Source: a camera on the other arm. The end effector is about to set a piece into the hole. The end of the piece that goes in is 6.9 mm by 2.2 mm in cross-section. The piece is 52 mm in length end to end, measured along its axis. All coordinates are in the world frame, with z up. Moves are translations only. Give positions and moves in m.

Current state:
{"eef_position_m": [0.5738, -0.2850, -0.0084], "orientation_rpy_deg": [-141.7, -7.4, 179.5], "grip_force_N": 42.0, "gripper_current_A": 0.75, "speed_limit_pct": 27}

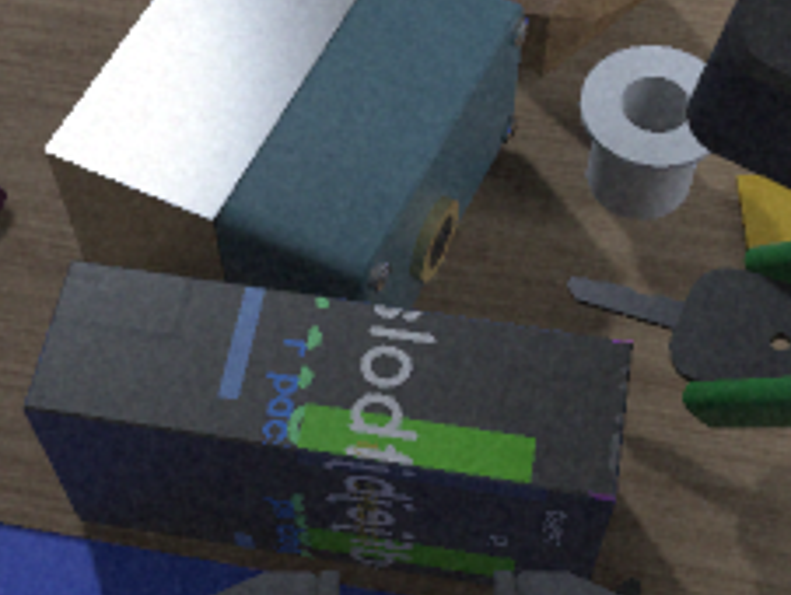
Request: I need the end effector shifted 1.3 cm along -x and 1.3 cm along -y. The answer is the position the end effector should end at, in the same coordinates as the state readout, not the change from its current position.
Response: [0.5608, -0.2980, -0.0084]
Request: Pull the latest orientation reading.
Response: [-141.7, -7.4, 179.5]
